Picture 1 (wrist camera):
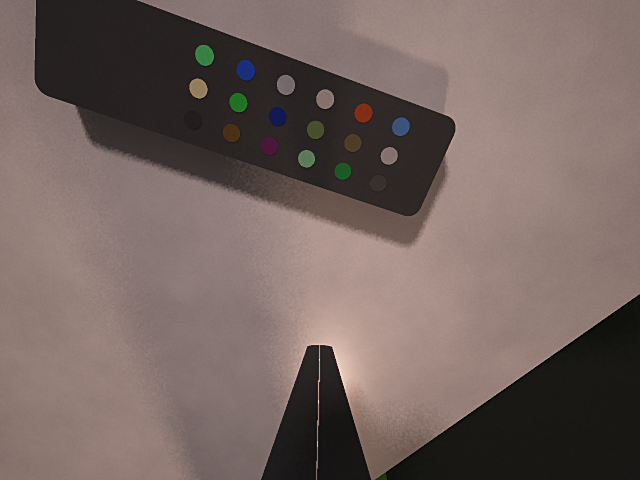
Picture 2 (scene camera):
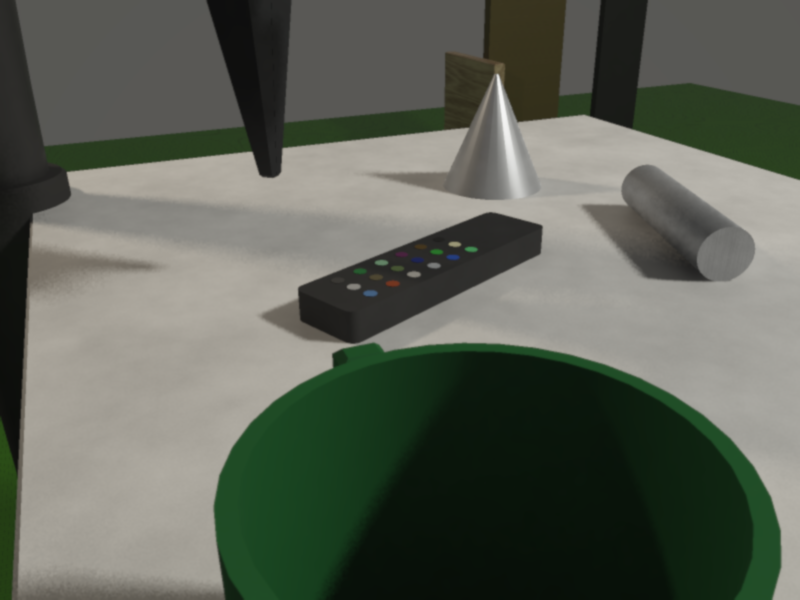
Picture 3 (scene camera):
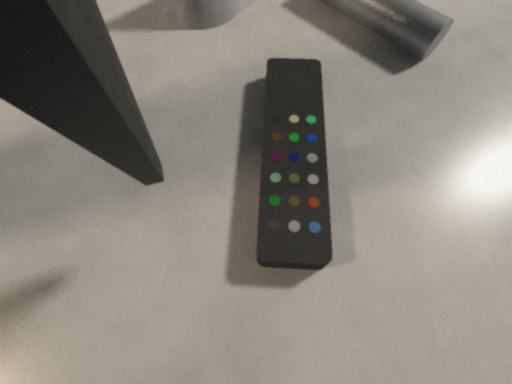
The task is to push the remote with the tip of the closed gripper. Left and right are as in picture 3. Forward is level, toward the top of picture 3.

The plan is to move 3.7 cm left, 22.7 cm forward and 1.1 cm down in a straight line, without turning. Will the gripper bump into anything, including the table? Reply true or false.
false
